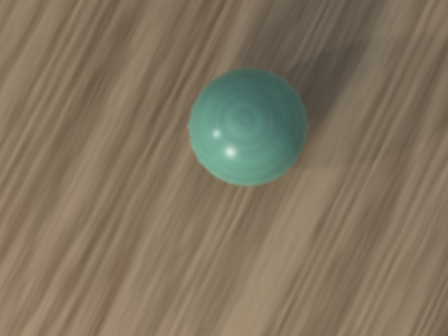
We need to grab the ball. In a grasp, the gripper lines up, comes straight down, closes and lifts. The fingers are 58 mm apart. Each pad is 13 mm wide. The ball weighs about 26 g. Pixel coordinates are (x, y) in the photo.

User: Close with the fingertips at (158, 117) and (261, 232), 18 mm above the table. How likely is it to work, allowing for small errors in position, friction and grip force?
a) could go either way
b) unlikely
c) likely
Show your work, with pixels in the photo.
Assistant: Way in: clear.
The fingers overlap it by 19 mm from their tips.
They only catch its edge, so the first finger pushes it aside.
Answer: b
